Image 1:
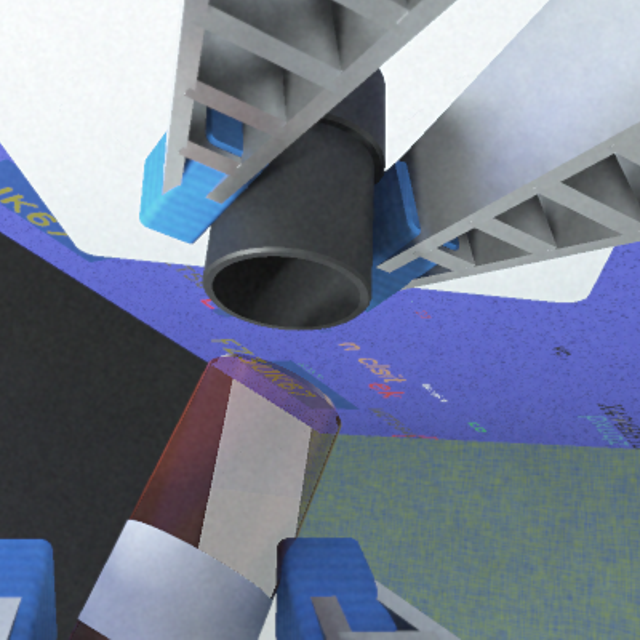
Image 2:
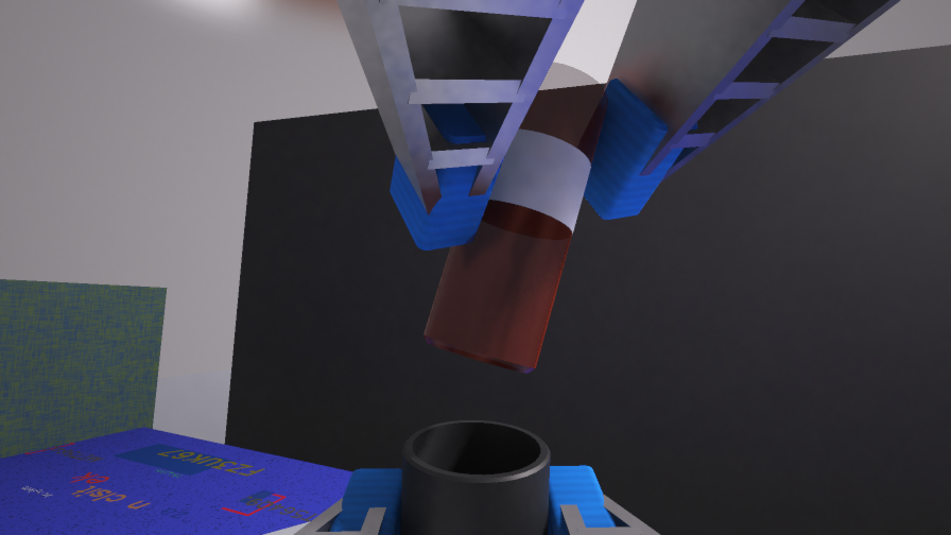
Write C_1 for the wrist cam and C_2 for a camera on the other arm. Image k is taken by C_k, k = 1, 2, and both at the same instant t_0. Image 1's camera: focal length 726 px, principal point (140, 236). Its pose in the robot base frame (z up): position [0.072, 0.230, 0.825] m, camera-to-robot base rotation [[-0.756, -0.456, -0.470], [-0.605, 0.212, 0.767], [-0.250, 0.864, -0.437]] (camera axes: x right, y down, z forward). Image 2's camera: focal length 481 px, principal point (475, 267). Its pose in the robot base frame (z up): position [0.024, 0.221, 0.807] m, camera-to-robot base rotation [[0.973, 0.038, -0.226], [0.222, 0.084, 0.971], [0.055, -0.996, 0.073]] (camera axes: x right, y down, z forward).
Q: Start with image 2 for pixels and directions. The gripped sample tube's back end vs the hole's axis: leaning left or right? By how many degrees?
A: 15° right
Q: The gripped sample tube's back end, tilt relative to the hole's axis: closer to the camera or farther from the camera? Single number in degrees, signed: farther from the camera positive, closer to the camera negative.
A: 10
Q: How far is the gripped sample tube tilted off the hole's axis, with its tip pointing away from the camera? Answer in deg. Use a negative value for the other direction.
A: -10
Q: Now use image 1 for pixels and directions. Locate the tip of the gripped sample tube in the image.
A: (275, 390)
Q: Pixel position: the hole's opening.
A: (284, 294)
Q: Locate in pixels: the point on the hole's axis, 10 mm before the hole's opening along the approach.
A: (278, 364)
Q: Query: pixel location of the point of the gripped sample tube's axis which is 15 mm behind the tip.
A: (224, 503)
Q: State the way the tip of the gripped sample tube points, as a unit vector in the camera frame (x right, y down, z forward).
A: [0.47, -0.77, 0.44]
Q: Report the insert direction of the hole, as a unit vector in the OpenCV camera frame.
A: [0.18, -0.84, 0.52]
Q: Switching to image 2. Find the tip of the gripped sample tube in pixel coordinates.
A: (477, 357)
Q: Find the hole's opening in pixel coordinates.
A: (476, 445)
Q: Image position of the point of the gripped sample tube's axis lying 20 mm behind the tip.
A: (513, 232)
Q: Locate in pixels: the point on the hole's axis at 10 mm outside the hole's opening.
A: (478, 379)
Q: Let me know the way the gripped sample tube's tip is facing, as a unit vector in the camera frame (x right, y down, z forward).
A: [-0.28, 0.95, -0.13]
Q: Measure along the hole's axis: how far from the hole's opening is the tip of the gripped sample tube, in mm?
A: 13.1 mm
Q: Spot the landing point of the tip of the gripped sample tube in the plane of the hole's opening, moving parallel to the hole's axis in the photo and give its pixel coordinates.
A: (474, 443)
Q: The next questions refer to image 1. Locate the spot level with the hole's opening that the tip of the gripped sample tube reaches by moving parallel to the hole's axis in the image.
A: (283, 296)
